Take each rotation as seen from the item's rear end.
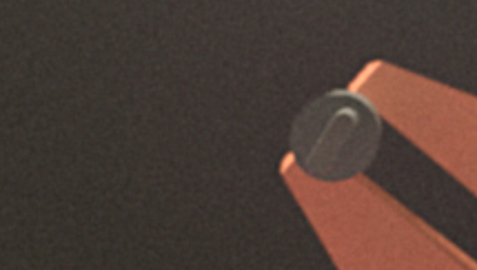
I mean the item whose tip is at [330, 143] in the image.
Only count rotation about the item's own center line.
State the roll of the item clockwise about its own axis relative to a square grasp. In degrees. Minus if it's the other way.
10
